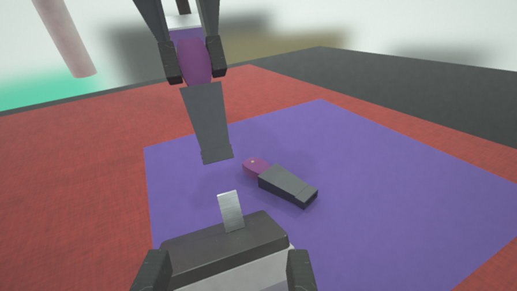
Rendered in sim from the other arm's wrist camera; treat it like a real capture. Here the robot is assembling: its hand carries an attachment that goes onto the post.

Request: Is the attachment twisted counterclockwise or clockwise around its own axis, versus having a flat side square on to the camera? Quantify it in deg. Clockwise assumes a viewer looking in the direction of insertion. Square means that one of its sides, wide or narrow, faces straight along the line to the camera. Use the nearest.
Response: counterclockwise, 3°
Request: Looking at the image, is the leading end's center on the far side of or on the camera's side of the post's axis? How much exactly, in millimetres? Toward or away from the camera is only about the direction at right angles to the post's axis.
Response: Hard to tell from this view: somewhere between 12.0 mm to the camera's side and 2.0 mm to the far side. I'd look again from closer, or from another side.
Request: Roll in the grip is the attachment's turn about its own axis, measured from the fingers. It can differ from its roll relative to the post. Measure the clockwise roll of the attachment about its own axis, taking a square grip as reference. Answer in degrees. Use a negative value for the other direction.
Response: 0
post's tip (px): (226, 192)
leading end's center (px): (218, 160)
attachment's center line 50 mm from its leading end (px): (201, 91)
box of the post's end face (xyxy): [216, 189, 235, 195]
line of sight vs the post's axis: 78°
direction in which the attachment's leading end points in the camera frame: [0.23, 0.97, 0.06]
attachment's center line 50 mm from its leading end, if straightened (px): (201, 91)
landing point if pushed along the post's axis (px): (226, 192)
